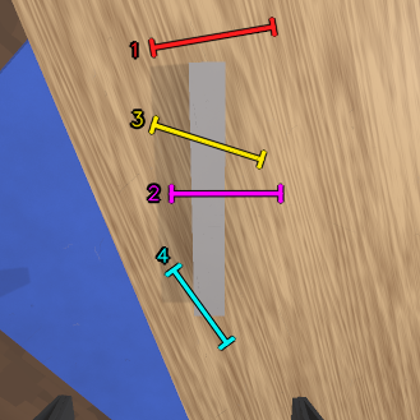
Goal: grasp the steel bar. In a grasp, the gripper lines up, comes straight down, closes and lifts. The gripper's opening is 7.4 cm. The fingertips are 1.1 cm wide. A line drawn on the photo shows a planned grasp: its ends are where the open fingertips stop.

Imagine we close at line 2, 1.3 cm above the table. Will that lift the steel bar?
Yes
